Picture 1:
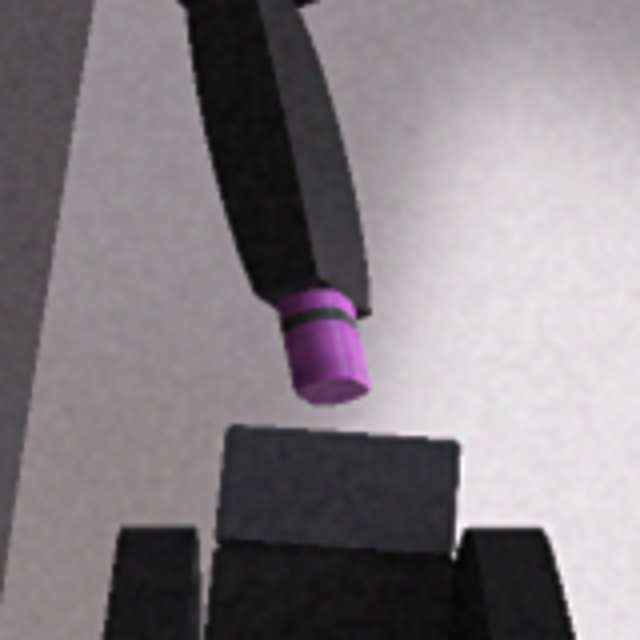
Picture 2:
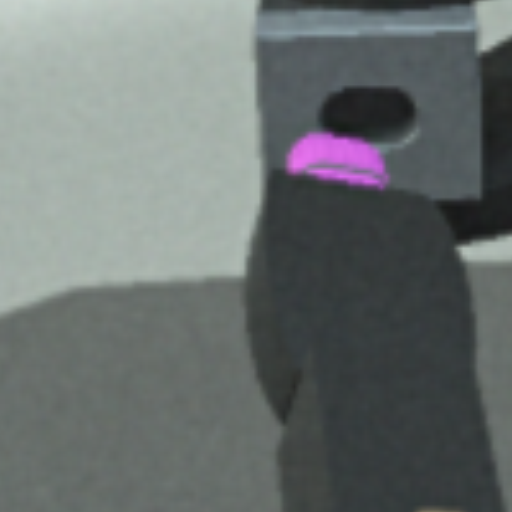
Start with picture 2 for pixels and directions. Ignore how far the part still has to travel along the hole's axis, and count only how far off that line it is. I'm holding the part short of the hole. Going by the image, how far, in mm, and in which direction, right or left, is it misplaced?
2.3 mm, left

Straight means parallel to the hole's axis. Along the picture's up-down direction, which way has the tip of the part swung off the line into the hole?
Upward

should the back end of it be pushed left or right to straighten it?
left

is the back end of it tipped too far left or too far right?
right

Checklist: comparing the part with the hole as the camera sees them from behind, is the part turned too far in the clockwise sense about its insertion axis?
Yes

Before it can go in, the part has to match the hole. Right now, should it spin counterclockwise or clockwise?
counterclockwise

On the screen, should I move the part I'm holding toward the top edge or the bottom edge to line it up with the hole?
top

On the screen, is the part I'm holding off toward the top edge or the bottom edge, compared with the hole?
bottom

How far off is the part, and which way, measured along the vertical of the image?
1.6 mm toward the bottom
